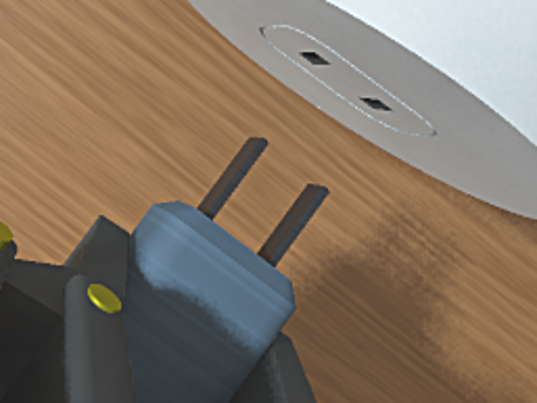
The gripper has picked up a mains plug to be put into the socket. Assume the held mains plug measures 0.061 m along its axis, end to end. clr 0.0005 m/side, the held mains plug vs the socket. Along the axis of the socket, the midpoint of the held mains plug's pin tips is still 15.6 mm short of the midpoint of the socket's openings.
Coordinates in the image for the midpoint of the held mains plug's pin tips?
(290, 162)
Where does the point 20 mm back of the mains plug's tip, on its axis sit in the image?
(216, 263)
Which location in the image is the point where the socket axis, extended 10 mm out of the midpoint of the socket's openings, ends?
(309, 133)
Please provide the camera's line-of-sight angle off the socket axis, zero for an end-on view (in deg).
79
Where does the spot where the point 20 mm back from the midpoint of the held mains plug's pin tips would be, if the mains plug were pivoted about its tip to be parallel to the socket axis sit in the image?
(219, 265)
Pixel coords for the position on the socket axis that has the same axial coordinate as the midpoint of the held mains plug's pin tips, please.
(289, 162)
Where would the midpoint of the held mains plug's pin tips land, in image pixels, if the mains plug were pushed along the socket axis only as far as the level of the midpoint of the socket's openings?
(346, 81)
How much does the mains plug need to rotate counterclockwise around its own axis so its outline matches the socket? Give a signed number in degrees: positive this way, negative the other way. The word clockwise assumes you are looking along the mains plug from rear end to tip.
0
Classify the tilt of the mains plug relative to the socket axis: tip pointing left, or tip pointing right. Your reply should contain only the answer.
Right
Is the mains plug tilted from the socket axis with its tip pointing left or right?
Right
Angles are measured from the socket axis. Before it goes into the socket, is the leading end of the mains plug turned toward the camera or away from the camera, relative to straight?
away
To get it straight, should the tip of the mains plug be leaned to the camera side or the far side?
Lean it 5° to the camera side.
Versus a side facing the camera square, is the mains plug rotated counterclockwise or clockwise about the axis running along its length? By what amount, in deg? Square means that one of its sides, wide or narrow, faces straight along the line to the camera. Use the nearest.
18° clockwise
